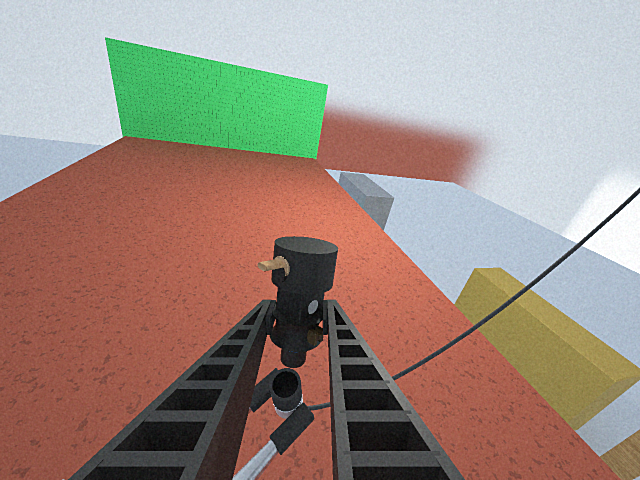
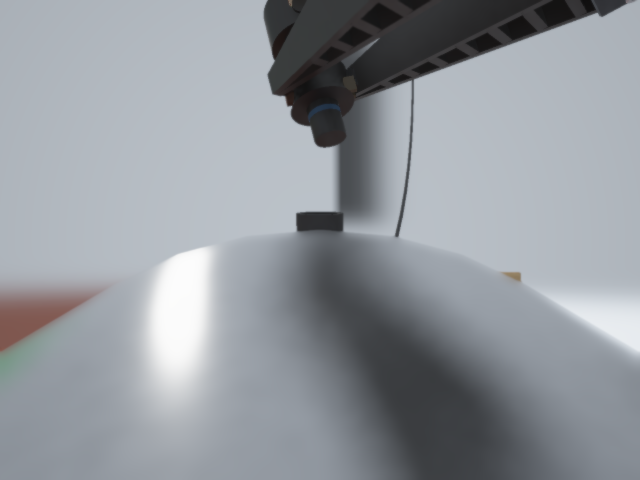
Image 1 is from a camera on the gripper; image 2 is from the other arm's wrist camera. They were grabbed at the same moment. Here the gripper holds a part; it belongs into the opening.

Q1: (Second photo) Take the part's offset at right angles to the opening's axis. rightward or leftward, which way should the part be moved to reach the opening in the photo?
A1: leftward
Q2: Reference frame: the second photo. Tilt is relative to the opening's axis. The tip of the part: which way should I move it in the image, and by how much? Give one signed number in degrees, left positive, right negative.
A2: 13°
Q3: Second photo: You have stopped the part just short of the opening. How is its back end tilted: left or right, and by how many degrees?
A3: Left, 13°
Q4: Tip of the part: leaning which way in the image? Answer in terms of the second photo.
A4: Right
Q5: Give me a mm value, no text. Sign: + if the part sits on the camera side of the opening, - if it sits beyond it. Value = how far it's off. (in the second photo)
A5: -4.2
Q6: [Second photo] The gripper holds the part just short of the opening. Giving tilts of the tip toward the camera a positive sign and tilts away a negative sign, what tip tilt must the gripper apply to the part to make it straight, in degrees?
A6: -23°
